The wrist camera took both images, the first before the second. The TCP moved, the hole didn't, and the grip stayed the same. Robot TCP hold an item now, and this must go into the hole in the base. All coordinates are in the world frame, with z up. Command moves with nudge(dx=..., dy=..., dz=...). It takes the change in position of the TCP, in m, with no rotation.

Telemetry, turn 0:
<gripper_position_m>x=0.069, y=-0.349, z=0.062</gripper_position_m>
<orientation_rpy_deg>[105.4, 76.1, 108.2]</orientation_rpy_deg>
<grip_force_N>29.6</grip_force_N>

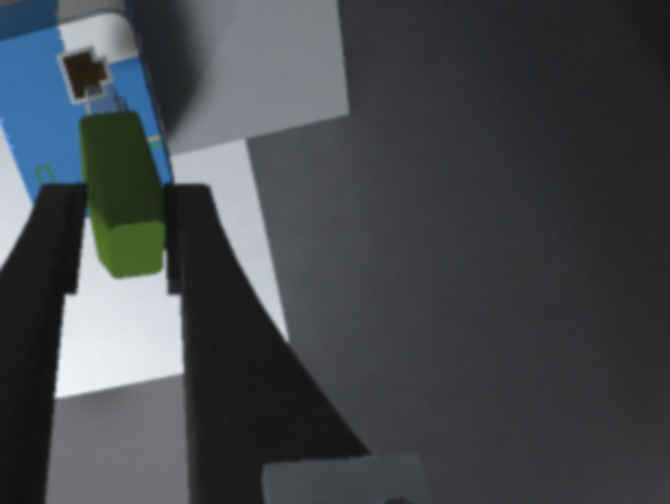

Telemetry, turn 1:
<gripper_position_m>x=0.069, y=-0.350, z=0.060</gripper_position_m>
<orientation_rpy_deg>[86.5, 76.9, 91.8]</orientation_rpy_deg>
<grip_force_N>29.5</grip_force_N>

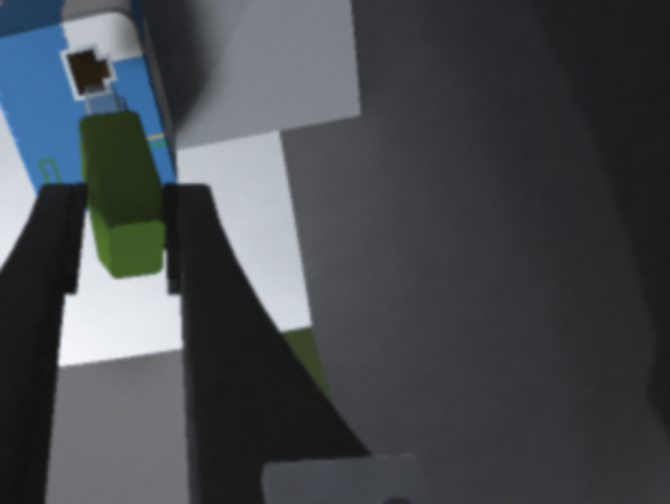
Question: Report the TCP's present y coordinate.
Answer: -0.350
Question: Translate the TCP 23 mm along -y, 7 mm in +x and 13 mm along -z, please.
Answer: nudge(dx=0.007, dy=-0.023, dz=-0.013)
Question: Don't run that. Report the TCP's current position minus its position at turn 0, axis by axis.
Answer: x=0.000, y=-0.001, z=-0.002
